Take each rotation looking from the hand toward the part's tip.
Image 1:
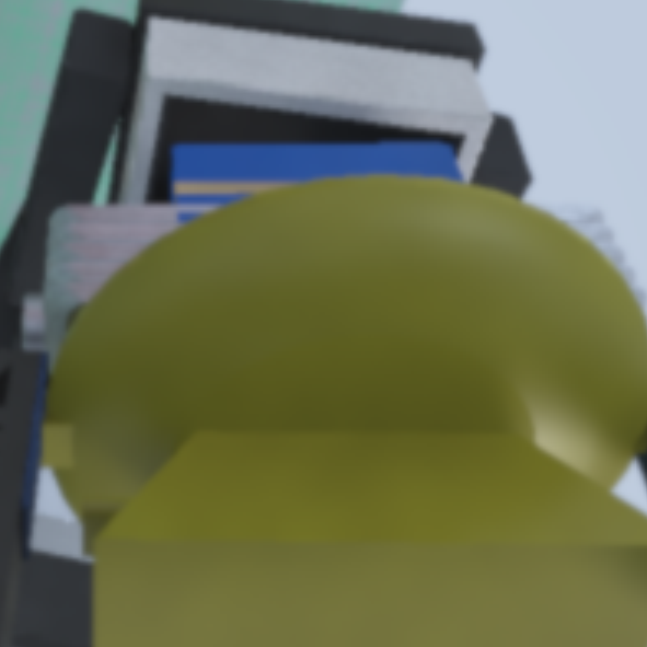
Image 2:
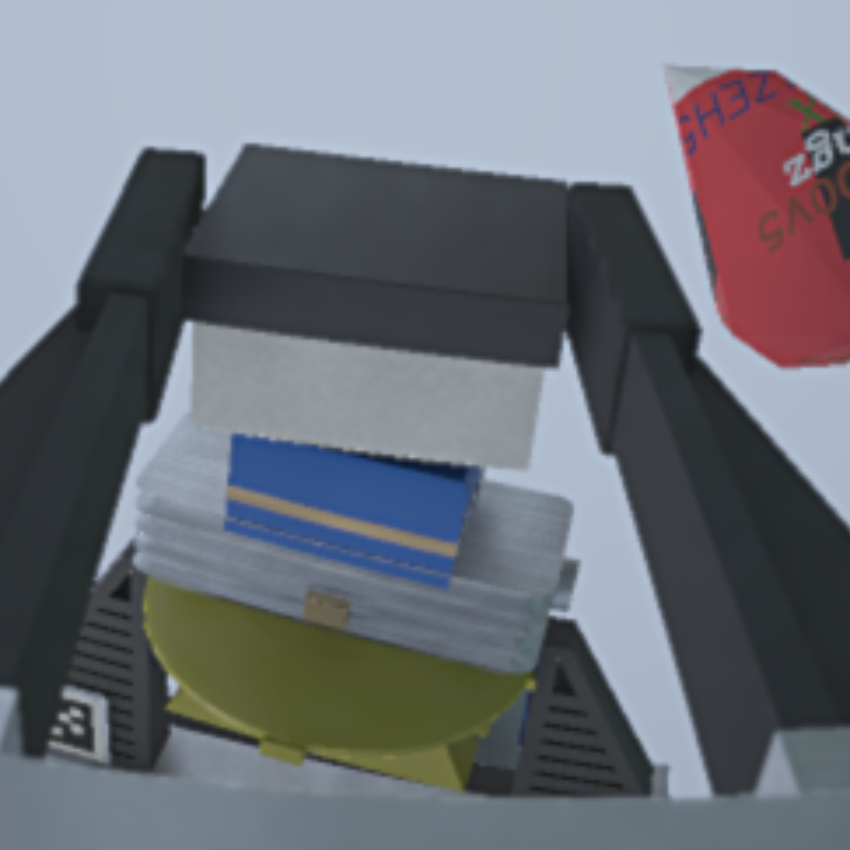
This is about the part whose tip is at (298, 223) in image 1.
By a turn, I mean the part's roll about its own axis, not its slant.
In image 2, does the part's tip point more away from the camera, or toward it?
Toward
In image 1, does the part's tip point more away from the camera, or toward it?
Away
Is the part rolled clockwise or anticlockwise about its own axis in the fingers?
Anticlockwise
